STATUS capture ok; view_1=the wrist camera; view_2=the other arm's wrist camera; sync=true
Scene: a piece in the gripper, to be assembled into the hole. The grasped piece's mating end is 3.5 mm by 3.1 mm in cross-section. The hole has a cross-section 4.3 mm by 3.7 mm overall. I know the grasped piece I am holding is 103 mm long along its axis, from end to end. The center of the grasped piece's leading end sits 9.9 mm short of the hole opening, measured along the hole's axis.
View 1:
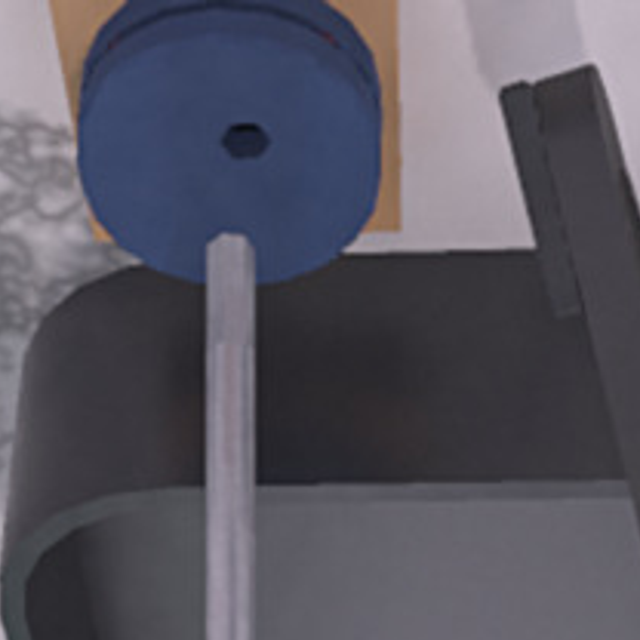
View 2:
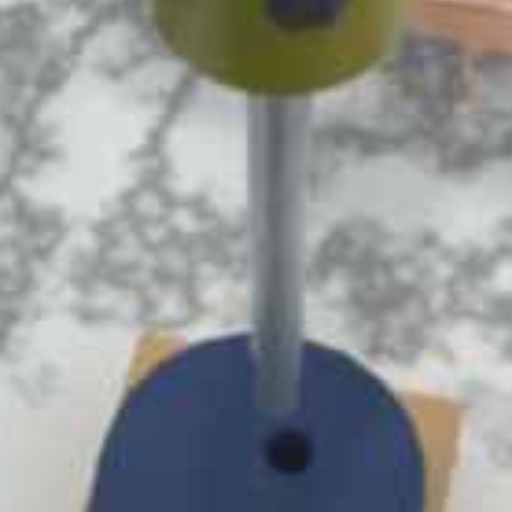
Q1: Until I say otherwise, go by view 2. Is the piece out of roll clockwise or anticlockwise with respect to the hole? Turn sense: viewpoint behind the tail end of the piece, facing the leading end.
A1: Clockwise
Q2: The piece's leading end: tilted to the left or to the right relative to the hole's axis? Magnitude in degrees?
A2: 0°
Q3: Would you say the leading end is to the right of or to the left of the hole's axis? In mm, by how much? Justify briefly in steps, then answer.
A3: Leading end at (275, 398), hole at (289, 451)
Gap along the axis ≈ 9.9 mm
Pushed straight in, it lands at (274, 462)
Its miss has a component of 14.3 px to the left
Scale that way ≈ 13.28 px/mm
Offset = 14.3 / 13.28 = 1.1 mm
Answer: 1.1 mm left
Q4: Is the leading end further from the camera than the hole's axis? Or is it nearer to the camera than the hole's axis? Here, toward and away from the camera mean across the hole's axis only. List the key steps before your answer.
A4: View 2: leading end at (275, 398), hole at (289, 451)
View 1: leading end at (230, 244), hole at (245, 141)
Let g be the gap along the axis, d the offset away from view 2's camera, and s the offset to the right in view 2
s ≈ -1.1 mm
In view 2 it looks 3.7 mm out along the axis: 0.46 g + 0.89 d + 0.01 s = 3.7
In view 1 it looks 7.7 mm out along the axis: 0.69 g - 0.69 d - 0.24 s = 7.7
Solving: g = 9.9 mm, d = -0.9 mm
Answer: Nearer
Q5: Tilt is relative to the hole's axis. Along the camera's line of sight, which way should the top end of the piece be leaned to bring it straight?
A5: Away from the camera
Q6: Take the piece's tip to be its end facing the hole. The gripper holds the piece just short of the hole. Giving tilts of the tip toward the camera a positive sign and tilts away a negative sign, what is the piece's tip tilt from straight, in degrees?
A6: -9°
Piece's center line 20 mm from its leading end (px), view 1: (230, 468)
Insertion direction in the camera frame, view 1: [0.04, -0.88, 0.48]
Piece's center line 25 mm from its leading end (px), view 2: (277, 253)
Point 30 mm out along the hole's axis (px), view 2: (295, 231)
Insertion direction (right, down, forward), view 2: [0.07, 0.61, 0.79]
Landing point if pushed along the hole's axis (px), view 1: (236, 153)
